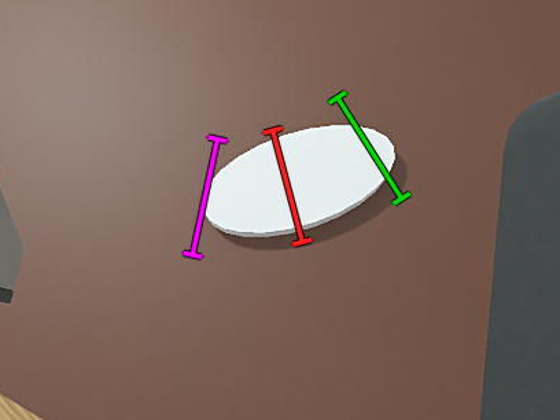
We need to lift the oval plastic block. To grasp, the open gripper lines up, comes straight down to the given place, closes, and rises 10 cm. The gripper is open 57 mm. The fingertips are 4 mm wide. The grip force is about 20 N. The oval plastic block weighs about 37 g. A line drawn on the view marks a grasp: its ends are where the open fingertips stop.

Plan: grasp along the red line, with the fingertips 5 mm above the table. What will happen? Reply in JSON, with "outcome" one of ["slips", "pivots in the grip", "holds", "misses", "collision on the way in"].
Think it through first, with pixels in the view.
Open fingertips: [272, 130] and [302, 242]
Way in: clear.
The fingers overlap it by 7 mm from their tips.
Width at the pads: 43 mm
Once gripped, the pads press on it about 5° from head-on.
Weight: about 37 g
Center of mass: [299, 181], 6 mm horizontally from the middle of where it's gripped
The pads can hold that.
Answer: {"outcome": "holds"}
